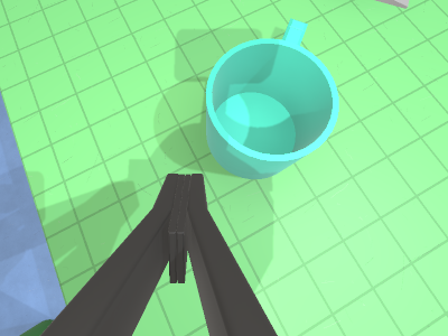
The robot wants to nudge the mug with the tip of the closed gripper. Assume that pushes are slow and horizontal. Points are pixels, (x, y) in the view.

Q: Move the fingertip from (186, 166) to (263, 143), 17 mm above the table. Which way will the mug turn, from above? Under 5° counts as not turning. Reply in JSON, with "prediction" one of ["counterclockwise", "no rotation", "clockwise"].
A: {"prediction": "counterclockwise"}
